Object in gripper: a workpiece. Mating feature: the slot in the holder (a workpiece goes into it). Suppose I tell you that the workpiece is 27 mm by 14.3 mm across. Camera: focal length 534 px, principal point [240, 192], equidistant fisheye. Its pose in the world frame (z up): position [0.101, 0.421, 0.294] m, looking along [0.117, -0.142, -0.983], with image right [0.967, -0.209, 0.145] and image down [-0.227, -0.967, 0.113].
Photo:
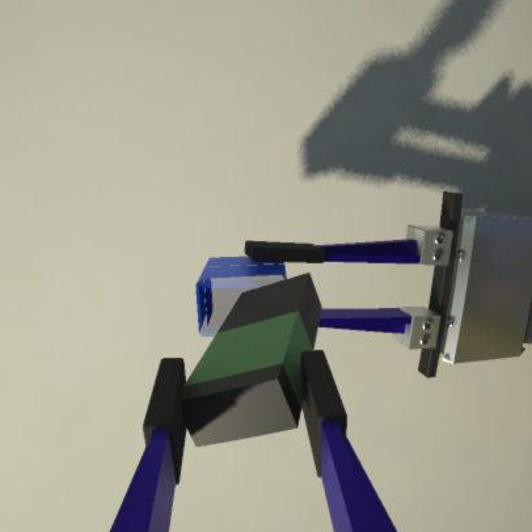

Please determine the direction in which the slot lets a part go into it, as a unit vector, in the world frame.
[0.19, -0.06, -0.98]
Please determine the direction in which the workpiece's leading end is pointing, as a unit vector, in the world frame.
[0.35, -0.02, -0.93]
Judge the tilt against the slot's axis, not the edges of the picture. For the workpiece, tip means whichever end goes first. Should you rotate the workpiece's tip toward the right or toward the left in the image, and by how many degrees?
Toward the left, 9°
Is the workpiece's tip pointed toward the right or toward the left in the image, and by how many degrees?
Toward the right, 9°
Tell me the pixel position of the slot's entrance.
[242, 308]
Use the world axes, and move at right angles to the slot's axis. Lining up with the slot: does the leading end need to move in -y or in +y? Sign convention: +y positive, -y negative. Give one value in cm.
-0.25
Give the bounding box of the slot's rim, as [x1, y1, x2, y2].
[204, 287, 280, 328]
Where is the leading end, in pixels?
[281, 299]
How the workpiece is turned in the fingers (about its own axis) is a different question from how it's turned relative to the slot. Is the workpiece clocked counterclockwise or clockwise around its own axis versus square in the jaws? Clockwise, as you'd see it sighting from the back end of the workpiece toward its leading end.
Counterclockwise
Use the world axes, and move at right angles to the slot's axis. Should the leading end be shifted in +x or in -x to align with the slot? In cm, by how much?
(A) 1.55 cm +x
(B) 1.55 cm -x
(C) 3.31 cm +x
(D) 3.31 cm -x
B
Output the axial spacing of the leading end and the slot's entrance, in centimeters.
0.62 cm
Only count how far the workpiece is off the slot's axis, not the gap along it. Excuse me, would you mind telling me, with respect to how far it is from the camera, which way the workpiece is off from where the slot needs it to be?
Too near the camera
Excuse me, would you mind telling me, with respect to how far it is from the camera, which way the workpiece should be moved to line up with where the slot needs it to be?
Farther from the camera
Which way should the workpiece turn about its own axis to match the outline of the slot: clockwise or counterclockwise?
Clockwise
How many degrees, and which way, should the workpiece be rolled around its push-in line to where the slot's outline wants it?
18° clockwise.
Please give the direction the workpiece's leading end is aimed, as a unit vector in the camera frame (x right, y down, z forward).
[0.21, -0.16, 0.96]
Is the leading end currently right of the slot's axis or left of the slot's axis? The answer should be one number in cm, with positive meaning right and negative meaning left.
+1.47
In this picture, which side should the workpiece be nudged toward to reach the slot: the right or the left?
It should be nudged toward the left.
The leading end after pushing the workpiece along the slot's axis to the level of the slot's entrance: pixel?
[281, 295]
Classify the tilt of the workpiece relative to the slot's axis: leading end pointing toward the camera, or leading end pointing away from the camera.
Toward
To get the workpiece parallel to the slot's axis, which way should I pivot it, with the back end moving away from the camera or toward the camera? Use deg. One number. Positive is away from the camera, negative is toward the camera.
-4
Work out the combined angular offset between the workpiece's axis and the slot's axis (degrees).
10°
